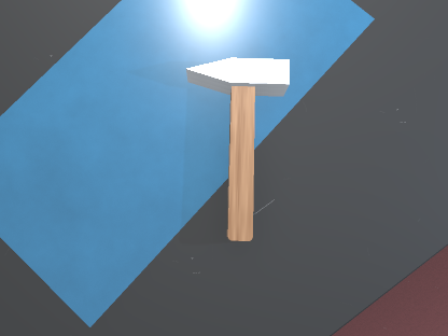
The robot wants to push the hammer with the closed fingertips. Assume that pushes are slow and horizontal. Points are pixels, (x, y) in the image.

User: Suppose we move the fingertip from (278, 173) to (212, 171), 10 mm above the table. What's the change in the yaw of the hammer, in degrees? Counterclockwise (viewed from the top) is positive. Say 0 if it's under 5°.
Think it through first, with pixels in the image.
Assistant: In the image, it goes mostly left.
The center of mass is at (245, 85).
The push's line passes below the center of mass.
Pushing left, below the center of mass, turns it clockwise.
Answer: -26
